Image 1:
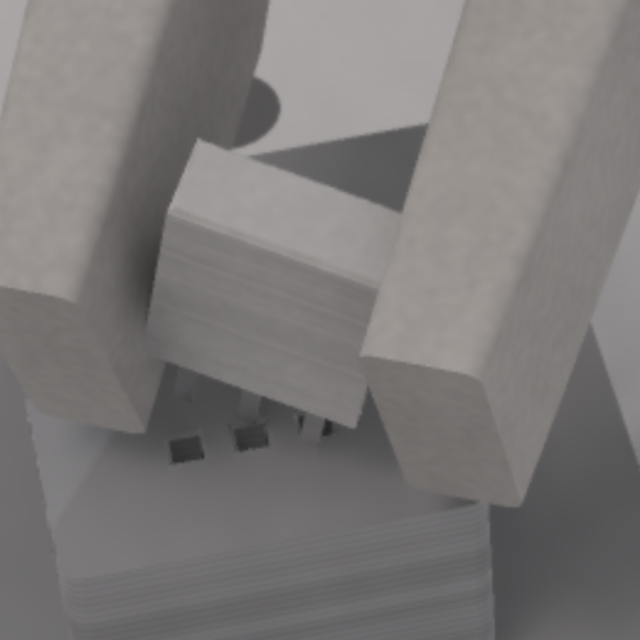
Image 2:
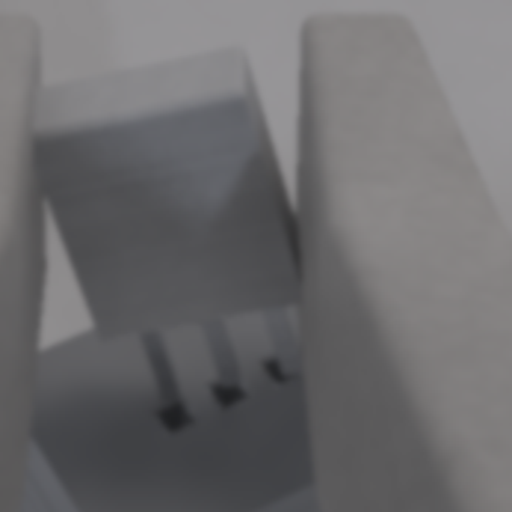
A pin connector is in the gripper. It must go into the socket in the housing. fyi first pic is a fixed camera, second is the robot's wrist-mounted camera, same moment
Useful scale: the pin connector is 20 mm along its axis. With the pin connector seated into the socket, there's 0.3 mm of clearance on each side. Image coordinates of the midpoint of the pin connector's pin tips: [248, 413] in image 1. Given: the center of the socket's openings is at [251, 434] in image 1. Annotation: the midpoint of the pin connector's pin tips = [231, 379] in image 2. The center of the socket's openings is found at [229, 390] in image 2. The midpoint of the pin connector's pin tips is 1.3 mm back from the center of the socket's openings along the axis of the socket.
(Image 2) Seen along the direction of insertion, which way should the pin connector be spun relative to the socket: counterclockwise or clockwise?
It should be spun counterclockwise.
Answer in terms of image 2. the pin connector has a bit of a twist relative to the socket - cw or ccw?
cw
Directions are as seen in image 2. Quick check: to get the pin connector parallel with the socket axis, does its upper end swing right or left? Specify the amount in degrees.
right, 15.8 degrees
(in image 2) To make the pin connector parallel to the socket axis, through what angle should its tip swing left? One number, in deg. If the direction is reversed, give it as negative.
15.8
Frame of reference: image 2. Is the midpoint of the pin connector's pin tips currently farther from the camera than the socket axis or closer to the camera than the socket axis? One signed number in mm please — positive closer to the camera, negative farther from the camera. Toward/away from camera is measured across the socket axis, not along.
0
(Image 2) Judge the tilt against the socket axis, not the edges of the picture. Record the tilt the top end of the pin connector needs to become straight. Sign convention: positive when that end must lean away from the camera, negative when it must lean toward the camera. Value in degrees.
-10.4°
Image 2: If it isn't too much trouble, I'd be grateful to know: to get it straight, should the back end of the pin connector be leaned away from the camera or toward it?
Toward
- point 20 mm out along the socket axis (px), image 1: [217, 155]
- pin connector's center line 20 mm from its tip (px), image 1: [294, 218]
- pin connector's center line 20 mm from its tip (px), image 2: [135, 95]
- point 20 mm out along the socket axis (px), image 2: [237, 149]
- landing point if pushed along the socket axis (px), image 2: [231, 393]
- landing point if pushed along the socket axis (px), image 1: [250, 430]
